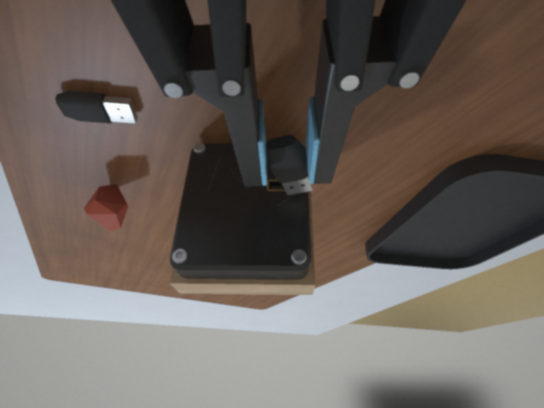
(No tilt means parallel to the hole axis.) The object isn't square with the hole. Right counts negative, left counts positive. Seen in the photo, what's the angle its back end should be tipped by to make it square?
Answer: -15°
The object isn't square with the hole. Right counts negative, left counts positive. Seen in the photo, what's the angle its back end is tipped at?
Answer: 15°
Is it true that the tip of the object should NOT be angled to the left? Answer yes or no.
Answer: no
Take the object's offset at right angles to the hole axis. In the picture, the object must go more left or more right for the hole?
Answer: More left
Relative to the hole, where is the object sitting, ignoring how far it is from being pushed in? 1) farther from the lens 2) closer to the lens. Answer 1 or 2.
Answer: 2
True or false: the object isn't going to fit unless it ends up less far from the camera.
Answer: False
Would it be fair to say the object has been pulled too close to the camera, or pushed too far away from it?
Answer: pulled
